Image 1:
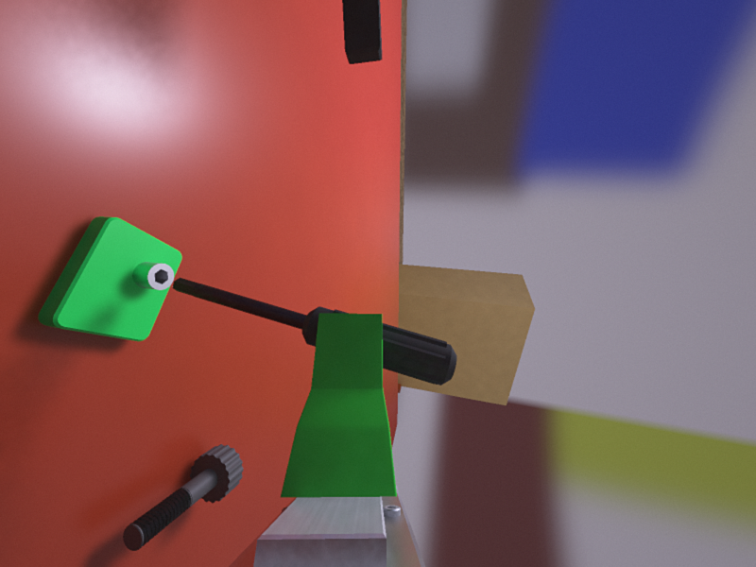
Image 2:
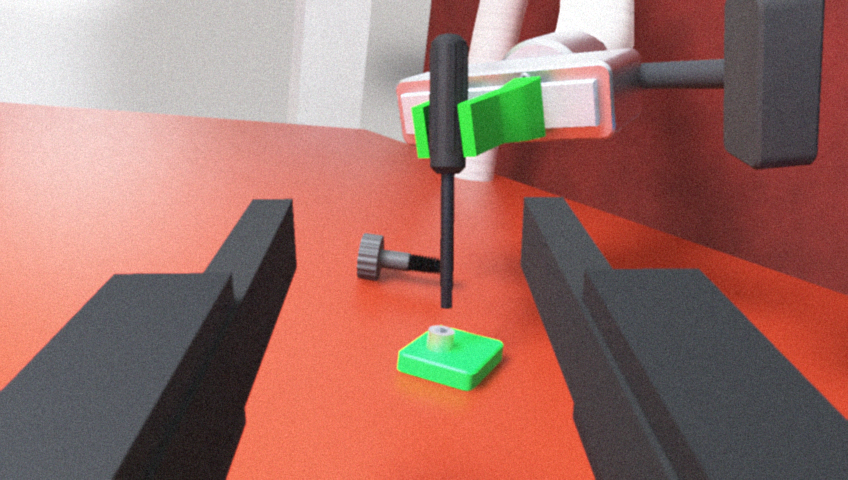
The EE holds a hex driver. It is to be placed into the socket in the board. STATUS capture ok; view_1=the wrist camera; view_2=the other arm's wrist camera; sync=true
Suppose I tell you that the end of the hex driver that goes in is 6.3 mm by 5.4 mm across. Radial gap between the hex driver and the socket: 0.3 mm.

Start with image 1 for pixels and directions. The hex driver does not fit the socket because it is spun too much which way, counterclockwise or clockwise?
clockwise
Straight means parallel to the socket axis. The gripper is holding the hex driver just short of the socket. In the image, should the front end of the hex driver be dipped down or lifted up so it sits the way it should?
down
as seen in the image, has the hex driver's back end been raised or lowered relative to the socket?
it's been lowered.
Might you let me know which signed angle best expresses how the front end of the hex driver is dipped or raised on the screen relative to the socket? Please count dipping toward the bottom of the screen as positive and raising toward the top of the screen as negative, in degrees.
-9°
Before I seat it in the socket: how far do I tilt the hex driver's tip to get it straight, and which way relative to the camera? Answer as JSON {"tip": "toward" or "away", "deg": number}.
{"tip": "away", "deg": 8}
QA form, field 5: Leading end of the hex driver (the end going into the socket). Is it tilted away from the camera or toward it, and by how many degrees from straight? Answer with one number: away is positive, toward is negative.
-8°
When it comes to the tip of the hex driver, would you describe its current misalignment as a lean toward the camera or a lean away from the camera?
Toward
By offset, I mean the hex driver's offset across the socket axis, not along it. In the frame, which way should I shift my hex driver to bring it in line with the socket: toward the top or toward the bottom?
top
